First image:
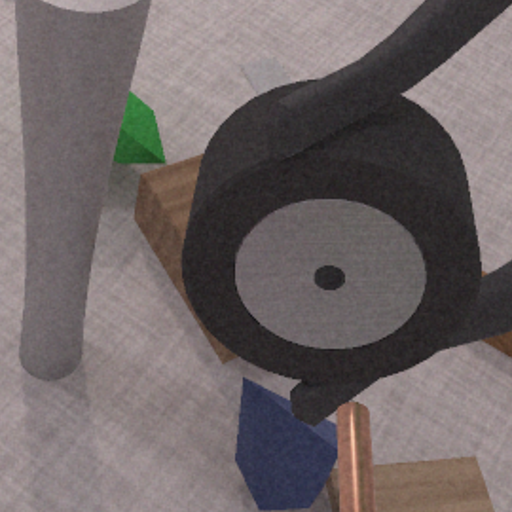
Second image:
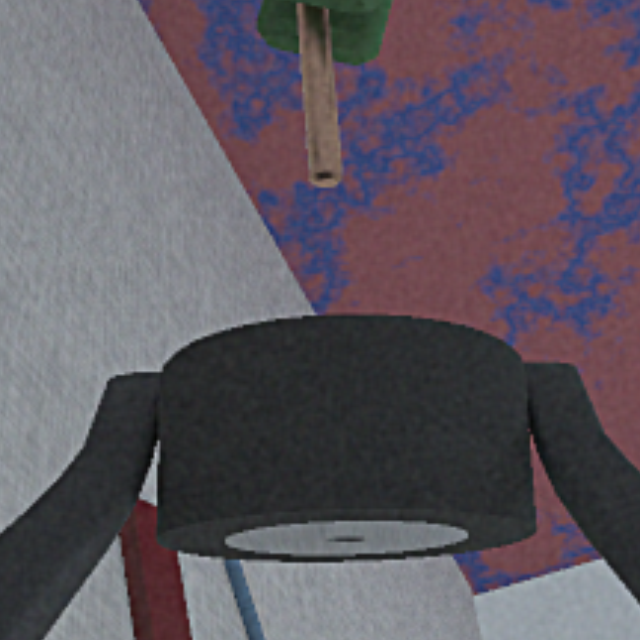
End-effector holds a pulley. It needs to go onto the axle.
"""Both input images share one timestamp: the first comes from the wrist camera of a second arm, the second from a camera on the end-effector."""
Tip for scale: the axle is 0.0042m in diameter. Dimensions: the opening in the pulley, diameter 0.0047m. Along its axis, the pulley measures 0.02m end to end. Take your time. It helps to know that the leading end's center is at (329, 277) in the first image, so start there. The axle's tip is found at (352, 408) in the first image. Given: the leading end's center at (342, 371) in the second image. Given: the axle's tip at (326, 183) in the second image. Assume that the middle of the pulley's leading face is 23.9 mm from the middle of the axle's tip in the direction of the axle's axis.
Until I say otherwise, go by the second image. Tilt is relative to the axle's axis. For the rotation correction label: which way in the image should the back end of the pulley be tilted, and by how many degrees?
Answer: Right, 3°

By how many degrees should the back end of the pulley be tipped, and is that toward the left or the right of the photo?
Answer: 3°, toward the right.

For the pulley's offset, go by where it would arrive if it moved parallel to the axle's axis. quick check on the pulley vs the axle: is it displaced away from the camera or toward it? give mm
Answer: away from the camera, 2 mm

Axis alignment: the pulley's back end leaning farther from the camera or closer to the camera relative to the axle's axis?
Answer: Closer
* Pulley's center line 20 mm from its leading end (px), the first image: (331, 197)
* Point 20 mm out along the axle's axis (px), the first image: (346, 296)
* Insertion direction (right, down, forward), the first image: [-0.04, 0.52, -0.85]
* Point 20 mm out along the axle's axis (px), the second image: (339, 335)
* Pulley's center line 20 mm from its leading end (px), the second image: (346, 535)
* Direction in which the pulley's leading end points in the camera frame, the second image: [-0.03, -0.96, 0.29]
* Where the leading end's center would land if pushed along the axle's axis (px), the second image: (327, 191)
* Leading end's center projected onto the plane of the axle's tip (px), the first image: (334, 409)
